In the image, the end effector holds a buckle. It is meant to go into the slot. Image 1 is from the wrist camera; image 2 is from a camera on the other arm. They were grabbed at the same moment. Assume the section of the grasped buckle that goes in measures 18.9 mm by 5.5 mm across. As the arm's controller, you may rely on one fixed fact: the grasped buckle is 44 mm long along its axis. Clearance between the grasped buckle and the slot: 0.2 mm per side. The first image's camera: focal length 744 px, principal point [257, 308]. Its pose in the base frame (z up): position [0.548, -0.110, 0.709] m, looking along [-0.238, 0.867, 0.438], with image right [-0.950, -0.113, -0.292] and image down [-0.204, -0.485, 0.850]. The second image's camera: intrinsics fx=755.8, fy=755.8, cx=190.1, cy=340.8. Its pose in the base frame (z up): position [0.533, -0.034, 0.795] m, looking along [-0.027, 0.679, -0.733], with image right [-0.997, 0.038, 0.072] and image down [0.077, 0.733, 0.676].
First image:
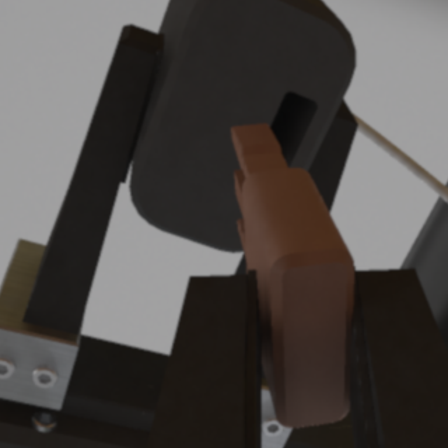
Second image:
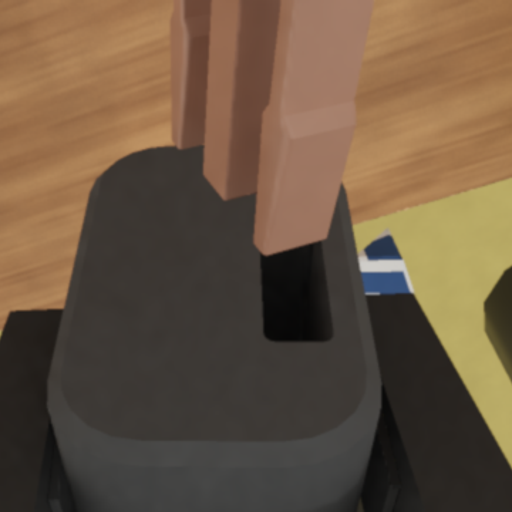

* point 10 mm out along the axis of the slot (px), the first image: [286, 173]
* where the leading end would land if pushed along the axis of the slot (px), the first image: [246, 153]
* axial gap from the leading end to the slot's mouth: 10.7 mm
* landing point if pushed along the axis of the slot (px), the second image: [241, 284]
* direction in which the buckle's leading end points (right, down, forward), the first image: [-0.15, -0.55, 0.82]
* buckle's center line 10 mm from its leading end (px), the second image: [255, 66]
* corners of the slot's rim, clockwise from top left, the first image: [286, 89], [320, 103], [270, 206], [239, 194]
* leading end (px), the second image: [243, 184]
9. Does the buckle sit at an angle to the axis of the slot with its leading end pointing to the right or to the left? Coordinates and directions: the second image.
left
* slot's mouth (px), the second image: [292, 266]
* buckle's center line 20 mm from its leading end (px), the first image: [275, 241]
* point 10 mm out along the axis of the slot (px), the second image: [300, 174]
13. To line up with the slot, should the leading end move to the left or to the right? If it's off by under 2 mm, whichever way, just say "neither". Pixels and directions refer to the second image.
right
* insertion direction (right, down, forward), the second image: [0.03, 0.70, 0.72]
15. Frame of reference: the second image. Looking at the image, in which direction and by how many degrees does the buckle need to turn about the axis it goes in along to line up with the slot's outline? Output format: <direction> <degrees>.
clockwise 26.6
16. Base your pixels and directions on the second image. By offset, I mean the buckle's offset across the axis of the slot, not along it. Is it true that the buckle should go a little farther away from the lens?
Yes
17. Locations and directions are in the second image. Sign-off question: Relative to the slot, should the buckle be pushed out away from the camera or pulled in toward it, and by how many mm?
Out away from the camera, 2.8 mm
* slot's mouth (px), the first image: [278, 150]
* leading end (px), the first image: [252, 178]
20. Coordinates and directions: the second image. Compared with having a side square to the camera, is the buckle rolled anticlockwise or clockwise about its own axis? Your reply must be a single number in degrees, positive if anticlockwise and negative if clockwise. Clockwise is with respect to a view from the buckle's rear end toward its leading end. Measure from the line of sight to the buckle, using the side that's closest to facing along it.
+30.5
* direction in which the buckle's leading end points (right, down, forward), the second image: [-0.03, 0.69, 0.72]
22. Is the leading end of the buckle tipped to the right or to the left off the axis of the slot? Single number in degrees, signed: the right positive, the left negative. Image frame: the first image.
-2.7
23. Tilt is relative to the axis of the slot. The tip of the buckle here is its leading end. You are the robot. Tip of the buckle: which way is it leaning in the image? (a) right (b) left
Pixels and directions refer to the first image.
b
